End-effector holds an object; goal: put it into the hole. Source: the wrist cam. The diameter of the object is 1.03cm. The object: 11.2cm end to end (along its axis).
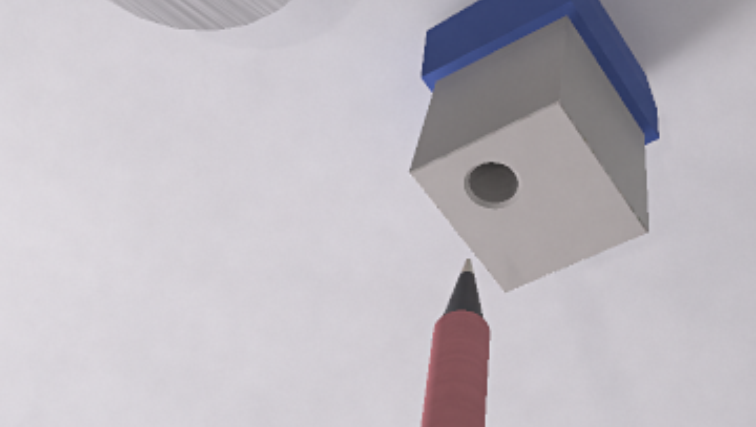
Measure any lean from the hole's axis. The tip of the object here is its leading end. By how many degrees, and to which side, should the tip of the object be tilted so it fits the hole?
3° to the right

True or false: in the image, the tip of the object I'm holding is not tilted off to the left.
False

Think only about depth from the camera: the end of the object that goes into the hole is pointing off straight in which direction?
Away from the camera

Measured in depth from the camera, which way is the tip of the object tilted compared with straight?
Away from the camera

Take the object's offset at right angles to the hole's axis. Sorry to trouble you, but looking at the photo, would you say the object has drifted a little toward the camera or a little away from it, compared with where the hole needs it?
toward

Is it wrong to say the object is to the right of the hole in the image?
Yes

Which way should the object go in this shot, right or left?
It should go right.
